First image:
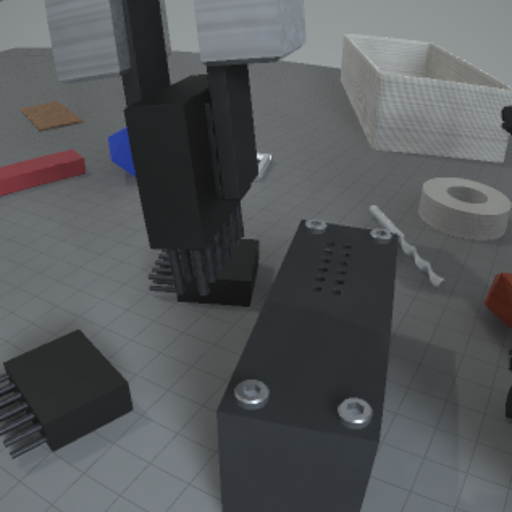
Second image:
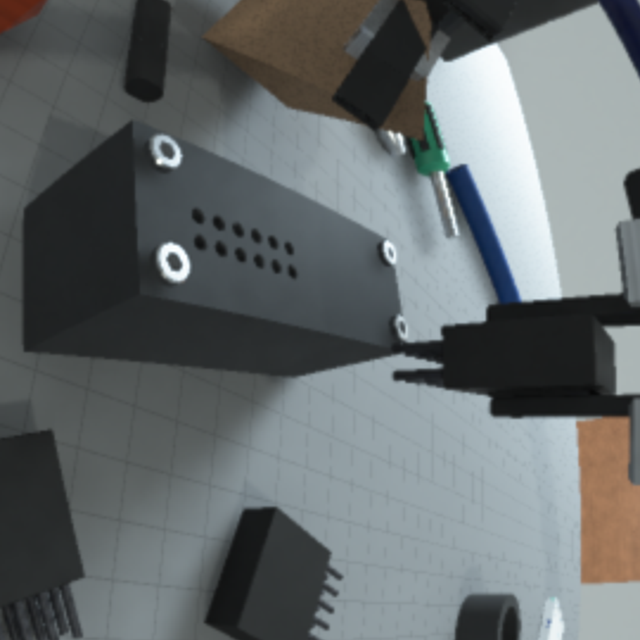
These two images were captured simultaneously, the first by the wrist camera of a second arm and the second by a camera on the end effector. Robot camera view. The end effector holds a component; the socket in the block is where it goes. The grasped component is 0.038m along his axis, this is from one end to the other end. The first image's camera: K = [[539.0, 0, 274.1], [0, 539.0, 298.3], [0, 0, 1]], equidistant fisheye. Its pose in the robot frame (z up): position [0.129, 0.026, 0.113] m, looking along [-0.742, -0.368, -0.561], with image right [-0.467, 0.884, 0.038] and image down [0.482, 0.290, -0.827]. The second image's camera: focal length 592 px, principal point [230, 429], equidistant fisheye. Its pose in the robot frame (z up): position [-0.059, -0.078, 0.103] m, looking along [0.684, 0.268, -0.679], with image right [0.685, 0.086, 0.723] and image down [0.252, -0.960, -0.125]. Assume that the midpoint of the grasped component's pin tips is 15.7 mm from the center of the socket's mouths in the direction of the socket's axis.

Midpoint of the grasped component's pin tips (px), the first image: [212, 261]
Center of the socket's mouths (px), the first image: [333, 265]
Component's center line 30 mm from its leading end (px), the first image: [193, 127]
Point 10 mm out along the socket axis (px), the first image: [336, 233]
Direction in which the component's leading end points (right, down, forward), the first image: [0.08, 0.84, 0.53]
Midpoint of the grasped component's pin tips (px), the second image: [422, 368]
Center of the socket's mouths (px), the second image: [248, 245]
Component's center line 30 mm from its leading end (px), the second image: [564, 361]
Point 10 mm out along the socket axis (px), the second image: [291, 227]
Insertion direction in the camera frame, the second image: [-0.72, 0.12, 0.68]
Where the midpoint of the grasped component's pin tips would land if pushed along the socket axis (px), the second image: [358, 381]
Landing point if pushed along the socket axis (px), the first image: [214, 320]
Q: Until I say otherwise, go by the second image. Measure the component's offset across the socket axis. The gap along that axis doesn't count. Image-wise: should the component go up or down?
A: Up
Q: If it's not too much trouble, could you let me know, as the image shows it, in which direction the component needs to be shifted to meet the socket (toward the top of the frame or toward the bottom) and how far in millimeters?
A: Toward the top of the frame, 32.3 mm
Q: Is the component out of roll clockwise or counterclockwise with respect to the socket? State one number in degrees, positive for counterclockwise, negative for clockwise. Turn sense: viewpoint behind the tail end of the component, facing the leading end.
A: 0
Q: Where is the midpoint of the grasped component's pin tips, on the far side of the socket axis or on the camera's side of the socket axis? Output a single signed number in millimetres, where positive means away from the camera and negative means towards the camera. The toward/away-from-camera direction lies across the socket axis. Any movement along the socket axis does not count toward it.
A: 24.3
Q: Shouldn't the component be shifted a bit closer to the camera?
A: Yes
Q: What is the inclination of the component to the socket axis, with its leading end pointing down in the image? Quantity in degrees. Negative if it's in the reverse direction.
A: -7
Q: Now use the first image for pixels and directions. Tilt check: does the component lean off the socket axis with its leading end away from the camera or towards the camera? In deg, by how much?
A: Towards, 2°
